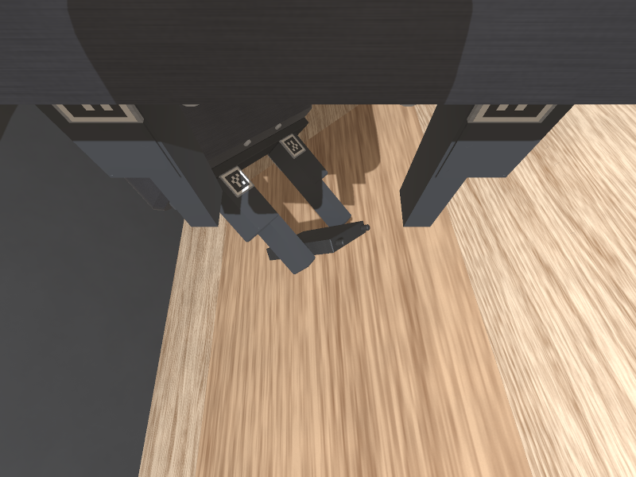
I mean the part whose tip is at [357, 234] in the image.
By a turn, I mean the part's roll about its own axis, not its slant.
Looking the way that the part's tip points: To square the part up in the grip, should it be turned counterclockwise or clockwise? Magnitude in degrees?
Clockwise, 15°

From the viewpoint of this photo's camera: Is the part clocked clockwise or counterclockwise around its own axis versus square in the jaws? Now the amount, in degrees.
Clockwise, 15°

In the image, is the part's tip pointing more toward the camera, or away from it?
Toward

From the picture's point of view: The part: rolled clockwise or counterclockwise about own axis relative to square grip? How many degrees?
Clockwise, 15°
